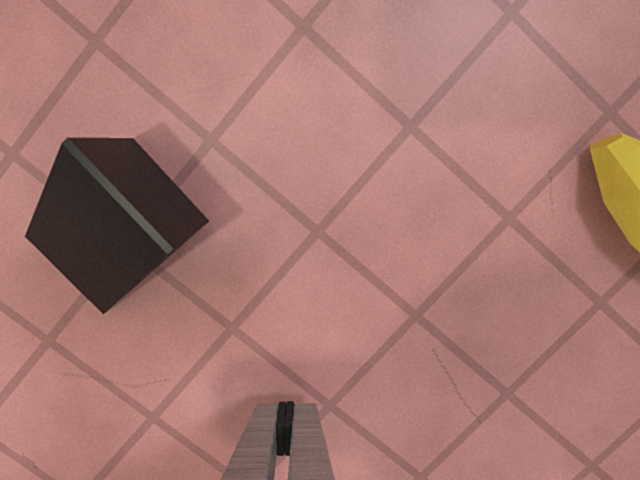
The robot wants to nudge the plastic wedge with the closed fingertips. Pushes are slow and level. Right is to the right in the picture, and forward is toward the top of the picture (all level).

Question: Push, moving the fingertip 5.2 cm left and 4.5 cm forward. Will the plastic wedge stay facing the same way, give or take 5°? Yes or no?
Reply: No

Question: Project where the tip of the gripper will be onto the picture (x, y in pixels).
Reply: (117, 283)
